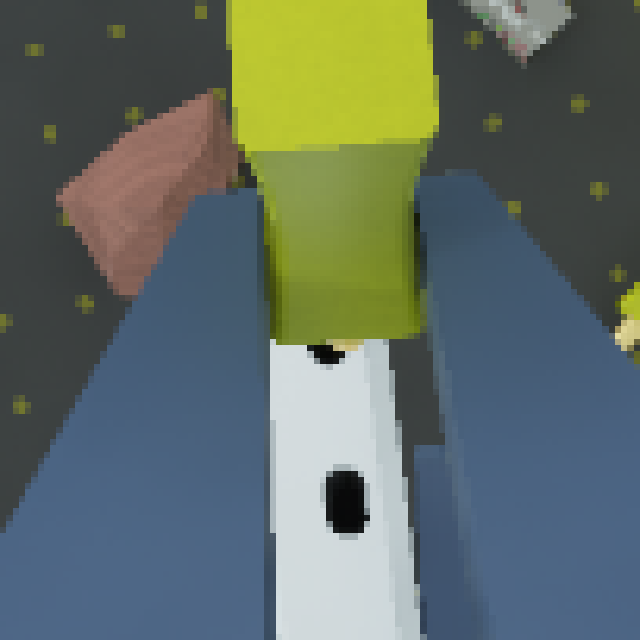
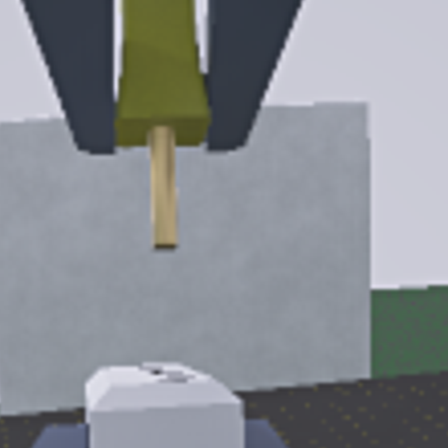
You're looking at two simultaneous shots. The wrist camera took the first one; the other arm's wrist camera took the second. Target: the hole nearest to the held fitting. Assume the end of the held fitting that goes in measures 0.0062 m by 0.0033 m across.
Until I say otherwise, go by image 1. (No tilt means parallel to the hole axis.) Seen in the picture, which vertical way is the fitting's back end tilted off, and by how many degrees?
Up, 6.6°

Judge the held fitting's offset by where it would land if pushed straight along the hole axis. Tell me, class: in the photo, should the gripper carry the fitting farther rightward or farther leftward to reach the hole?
It should carry it farther leftward.

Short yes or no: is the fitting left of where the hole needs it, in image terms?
No

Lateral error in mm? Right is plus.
2.4 mm

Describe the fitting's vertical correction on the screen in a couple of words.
Move it up
